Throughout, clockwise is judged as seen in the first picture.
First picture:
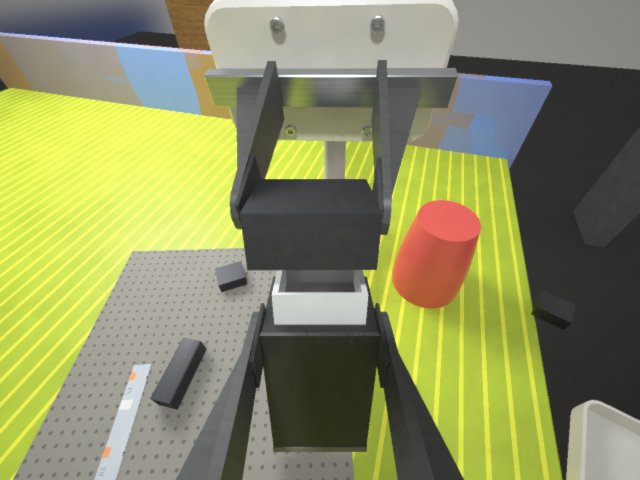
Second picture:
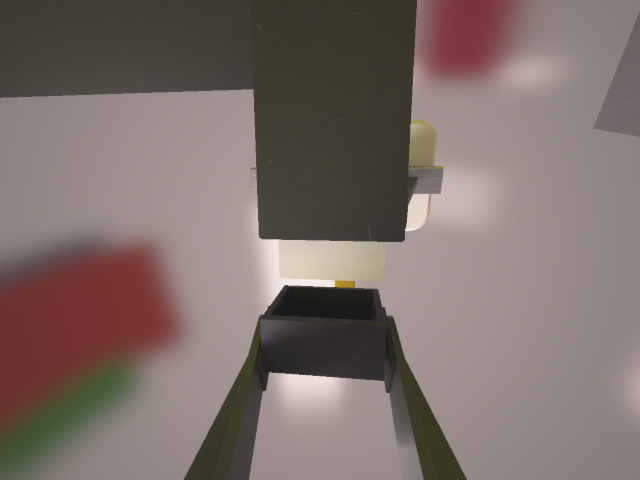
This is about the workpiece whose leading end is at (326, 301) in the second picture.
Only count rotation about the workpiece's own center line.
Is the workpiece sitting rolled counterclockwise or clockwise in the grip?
Counterclockwise

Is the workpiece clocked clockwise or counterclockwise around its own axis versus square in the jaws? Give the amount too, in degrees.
5.5° counterclockwise

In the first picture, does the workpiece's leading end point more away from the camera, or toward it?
Away
